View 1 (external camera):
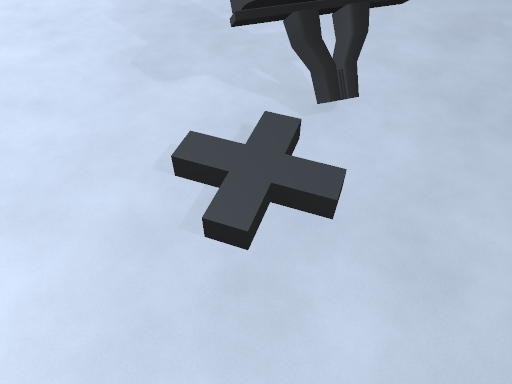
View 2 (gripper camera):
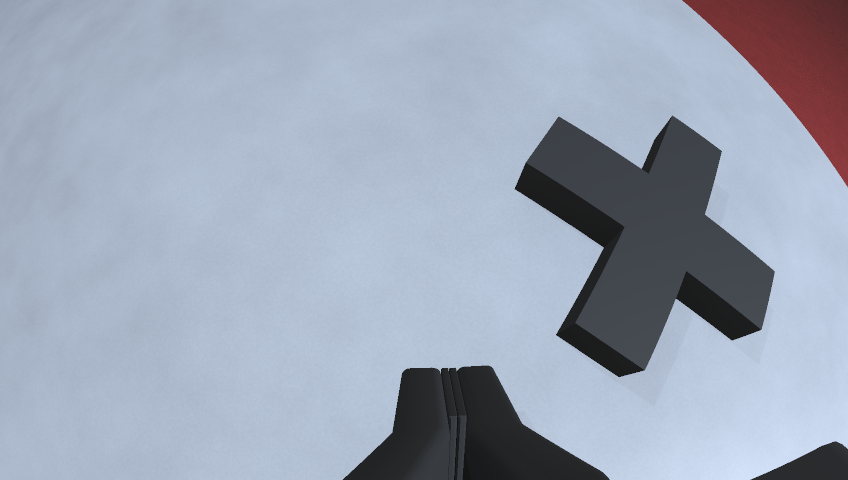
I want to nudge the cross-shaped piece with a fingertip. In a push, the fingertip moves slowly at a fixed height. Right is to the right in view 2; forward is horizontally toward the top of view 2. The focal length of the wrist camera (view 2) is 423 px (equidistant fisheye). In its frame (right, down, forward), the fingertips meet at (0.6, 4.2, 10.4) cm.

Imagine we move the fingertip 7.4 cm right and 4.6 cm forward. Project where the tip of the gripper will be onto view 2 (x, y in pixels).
(663, 243)

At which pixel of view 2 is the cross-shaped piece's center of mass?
(655, 230)

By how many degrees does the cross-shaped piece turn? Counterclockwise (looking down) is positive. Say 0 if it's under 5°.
39

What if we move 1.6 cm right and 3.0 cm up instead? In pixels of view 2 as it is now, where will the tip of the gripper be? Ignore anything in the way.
(538, 395)

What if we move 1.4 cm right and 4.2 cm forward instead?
(491, 253)
